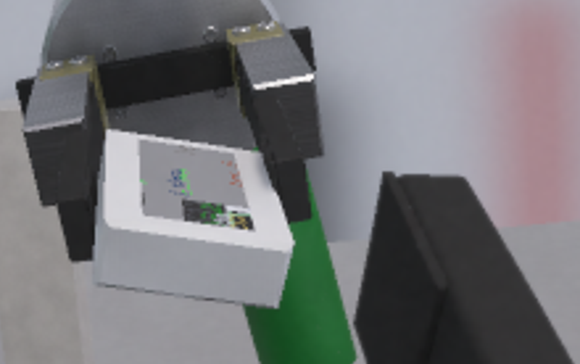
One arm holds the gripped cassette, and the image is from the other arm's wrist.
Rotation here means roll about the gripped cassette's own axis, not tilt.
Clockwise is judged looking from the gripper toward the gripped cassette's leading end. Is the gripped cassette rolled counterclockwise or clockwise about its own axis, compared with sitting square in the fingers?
Counterclockwise
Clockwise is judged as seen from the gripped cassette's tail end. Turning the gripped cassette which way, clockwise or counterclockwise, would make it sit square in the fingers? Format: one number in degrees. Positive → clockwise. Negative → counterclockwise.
20.3
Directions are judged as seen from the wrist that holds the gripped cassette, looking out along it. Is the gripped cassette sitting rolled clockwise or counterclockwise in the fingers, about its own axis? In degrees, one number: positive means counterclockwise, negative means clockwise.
20.3
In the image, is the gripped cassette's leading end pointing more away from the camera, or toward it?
Toward
